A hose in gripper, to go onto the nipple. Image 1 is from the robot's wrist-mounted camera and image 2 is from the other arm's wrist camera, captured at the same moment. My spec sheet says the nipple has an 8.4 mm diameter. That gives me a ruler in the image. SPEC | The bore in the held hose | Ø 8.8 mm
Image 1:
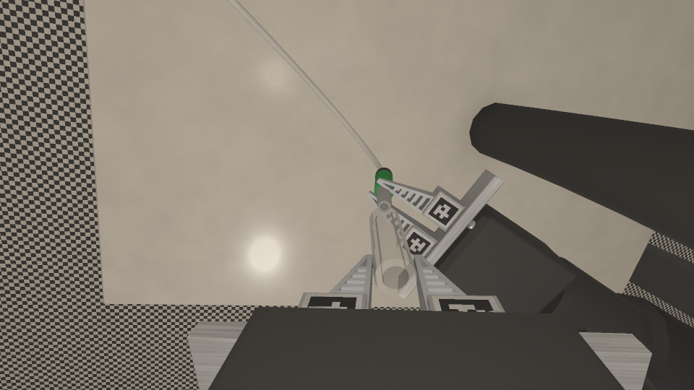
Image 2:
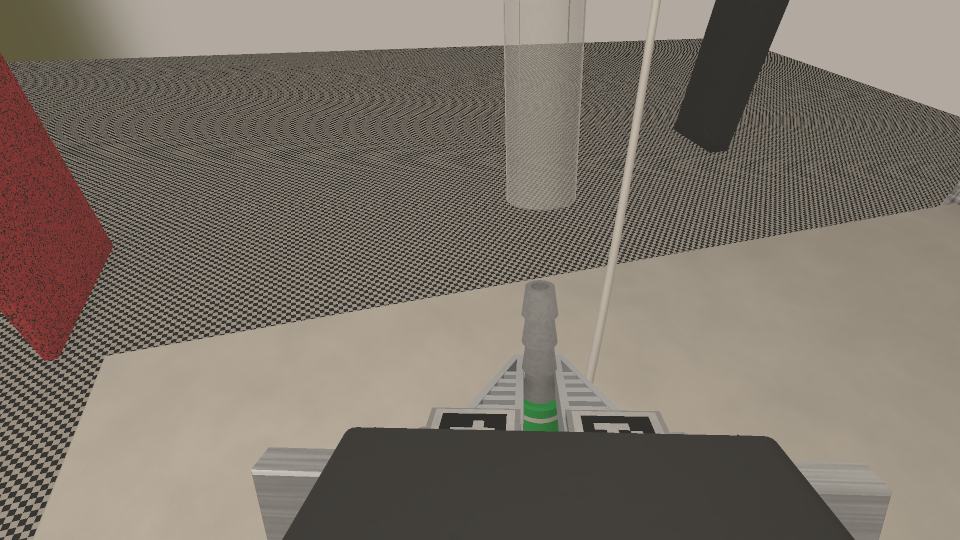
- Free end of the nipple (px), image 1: (384, 206)
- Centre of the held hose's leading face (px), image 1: (384, 220)
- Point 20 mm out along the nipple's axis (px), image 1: (384, 220)
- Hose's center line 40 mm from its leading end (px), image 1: (392, 264)
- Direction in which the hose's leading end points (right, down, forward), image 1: [0.03, -0.32, 0.95]
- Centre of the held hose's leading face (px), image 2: (540, 199)
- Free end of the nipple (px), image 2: (540, 286)
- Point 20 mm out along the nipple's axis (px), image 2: (540, 197)
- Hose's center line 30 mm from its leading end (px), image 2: (543, 36)
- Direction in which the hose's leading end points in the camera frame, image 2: [0.04, 0.89, 0.45]
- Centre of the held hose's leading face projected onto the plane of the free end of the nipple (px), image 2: (540, 286)
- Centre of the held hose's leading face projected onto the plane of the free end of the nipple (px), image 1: (384, 206)
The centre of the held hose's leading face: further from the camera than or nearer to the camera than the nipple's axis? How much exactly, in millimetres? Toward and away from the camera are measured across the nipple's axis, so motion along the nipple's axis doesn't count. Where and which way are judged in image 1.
0.0 mm
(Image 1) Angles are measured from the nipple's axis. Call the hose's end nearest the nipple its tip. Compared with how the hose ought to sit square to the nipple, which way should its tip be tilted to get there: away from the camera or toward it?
Away from the camera
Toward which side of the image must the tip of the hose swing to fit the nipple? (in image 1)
Right
